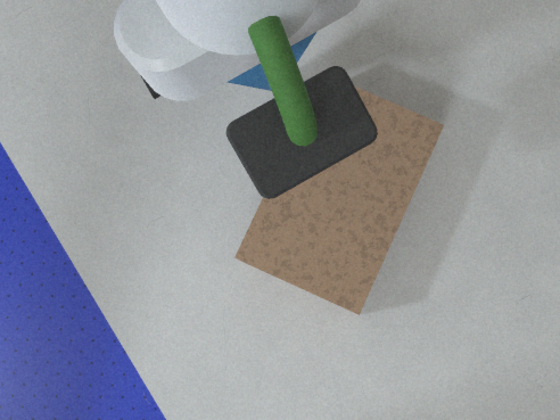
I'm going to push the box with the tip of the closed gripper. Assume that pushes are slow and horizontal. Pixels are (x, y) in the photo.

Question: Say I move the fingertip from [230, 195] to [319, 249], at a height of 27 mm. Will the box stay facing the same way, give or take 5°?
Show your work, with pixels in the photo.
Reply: In the photo, it goes mostly right.
The center of mass is at [340, 195].
The push's line passes below the center of mass.
Pushing right, below the center of mass, turns it counterclockwise.
Answer: No
